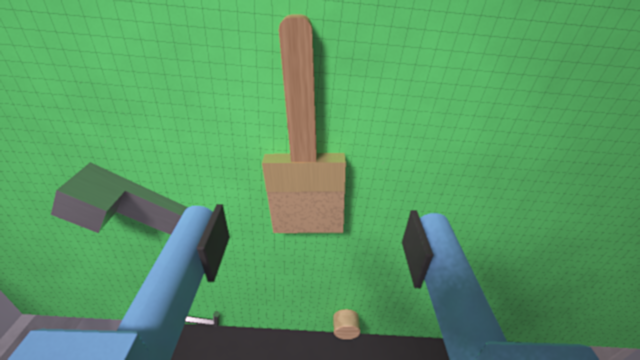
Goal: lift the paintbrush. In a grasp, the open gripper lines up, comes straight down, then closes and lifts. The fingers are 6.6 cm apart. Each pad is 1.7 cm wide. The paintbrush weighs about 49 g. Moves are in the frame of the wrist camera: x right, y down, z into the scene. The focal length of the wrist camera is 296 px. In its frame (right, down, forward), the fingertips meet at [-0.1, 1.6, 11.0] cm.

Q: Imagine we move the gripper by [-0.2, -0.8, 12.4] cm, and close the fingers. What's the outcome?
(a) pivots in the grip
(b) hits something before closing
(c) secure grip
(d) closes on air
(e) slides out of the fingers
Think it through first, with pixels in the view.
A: Open fingertips: [273, 188] and [357, 191]
Their height above the table: 0.6 cm
Way in: a finger hits the paintbrush at [271, 191].
Answer: b

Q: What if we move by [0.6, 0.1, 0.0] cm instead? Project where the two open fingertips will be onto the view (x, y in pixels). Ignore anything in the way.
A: [242, 223] and [420, 228]

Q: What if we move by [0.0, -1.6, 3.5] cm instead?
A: [249, 178] and [384, 183]

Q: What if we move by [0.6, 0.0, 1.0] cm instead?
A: [249, 217] and [413, 223]

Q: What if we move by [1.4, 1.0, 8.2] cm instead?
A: [288, 218] and [391, 221]

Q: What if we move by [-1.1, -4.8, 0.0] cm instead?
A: [198, 90] and [376, 97]

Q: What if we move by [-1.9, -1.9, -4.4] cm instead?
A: [77, 160] and [375, 170]

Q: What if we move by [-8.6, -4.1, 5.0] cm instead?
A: [96, 131] and [219, 135]

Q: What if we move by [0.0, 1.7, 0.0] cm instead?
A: [227, 267] and [406, 272]
